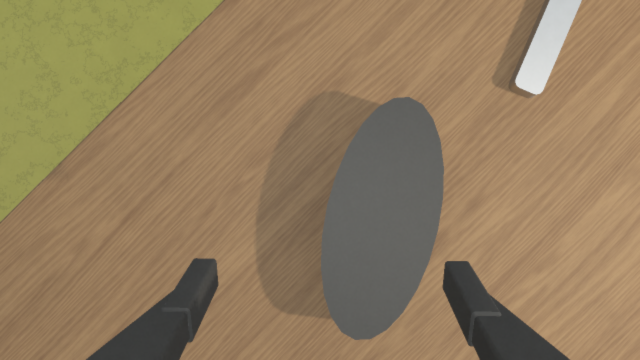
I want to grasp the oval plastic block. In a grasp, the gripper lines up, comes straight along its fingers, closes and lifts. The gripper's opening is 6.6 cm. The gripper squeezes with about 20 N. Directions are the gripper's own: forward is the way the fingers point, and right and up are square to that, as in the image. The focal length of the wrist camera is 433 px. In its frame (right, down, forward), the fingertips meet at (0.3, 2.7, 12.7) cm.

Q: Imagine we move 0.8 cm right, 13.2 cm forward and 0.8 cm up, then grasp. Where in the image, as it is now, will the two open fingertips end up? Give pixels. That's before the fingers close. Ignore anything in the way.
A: (287, 146) and (402, 146)

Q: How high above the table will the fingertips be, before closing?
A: 3.1 cm

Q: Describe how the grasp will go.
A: A finger hits the oval plastic block on the way in.

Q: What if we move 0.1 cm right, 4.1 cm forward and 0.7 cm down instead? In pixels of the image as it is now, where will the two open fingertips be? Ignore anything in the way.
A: (247, 236) and (416, 237)

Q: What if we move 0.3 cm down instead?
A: (218, 280) and (442, 283)

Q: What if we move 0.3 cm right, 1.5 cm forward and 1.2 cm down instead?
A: (239, 282) and (436, 284)
